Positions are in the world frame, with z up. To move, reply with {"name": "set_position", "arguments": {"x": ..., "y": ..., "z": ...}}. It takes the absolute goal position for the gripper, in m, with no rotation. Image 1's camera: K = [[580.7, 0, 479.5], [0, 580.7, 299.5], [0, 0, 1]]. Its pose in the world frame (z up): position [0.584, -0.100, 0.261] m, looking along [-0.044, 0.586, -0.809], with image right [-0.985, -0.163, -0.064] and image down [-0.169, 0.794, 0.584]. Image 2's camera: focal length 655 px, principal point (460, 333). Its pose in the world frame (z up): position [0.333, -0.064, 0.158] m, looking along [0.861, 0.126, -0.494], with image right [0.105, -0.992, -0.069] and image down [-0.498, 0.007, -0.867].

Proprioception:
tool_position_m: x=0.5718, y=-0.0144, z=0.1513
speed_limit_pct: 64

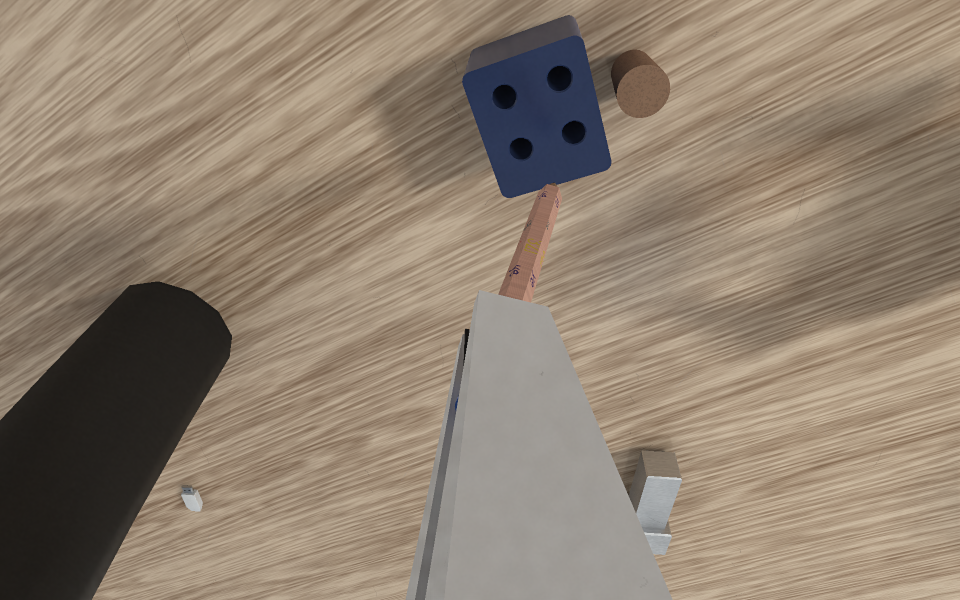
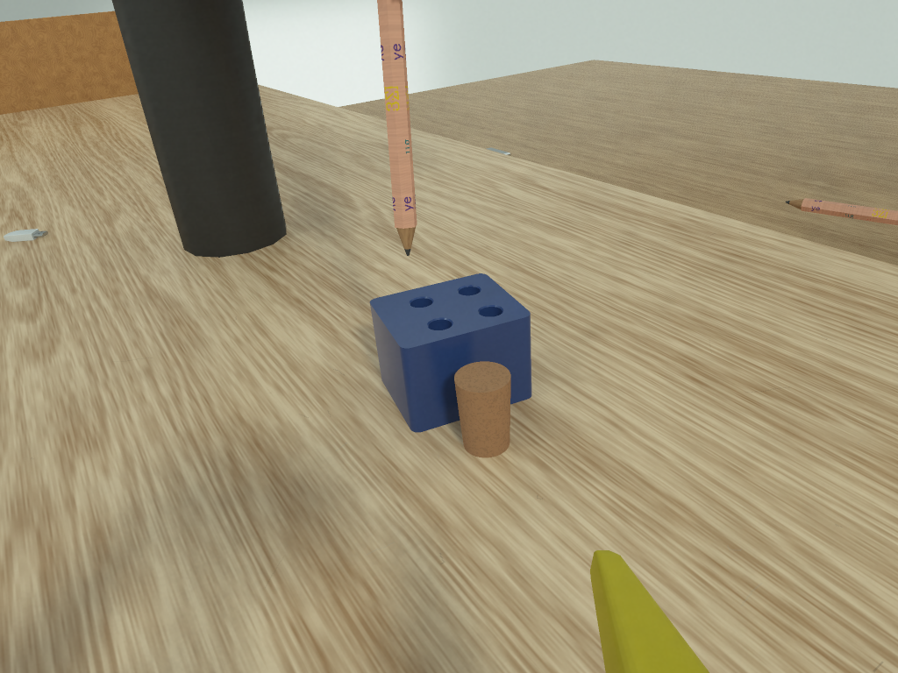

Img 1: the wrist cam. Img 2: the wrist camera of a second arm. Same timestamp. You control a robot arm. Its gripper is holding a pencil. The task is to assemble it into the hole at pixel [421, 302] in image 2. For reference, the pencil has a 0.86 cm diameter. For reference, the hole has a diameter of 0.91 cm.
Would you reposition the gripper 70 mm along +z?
{"name": "set_position", "arguments": {"x": 0.5718, "y": -0.0144, "z": 0.2213}}
